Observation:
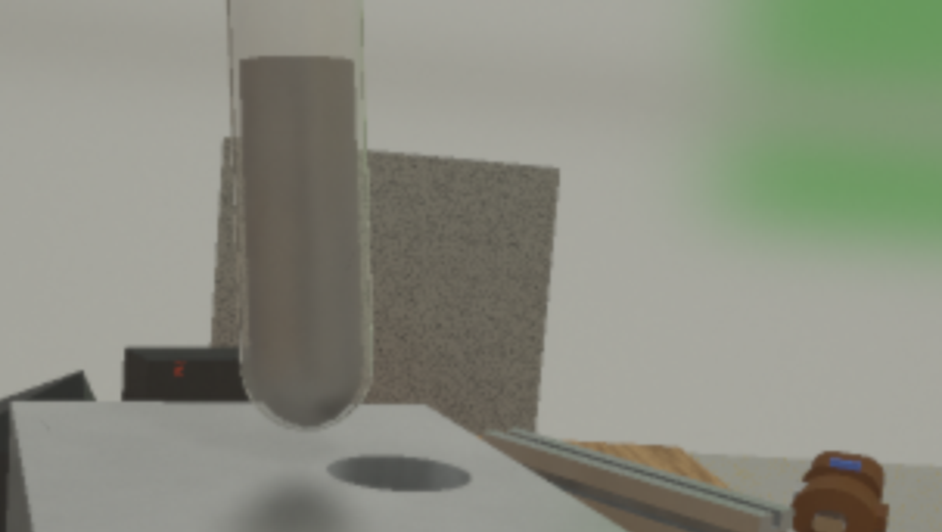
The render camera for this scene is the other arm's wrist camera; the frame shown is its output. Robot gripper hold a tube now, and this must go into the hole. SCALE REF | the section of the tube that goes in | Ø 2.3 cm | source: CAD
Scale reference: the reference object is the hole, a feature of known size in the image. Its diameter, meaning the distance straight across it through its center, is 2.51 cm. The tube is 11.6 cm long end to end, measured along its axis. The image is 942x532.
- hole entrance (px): x=399, y=472
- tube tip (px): x=309, y=429
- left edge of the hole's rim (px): x=327, y=468
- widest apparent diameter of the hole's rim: 144 px
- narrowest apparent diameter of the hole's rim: 35 px
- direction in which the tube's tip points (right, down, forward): [0.02, 1.00, 0.09]
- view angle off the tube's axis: 80 degrees
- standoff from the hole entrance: 5.3 mm
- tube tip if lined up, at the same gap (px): x=402, y=442
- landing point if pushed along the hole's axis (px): x=307, y=458
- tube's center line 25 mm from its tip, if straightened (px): x=319, y=288

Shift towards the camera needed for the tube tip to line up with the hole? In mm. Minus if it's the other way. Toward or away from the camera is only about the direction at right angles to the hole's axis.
6.1

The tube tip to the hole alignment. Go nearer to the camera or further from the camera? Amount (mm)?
6.1 mm nearer

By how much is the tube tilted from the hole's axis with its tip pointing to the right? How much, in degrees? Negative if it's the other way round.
6

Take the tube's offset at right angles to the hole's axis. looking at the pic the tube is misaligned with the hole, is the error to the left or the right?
to the left

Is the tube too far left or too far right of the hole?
left
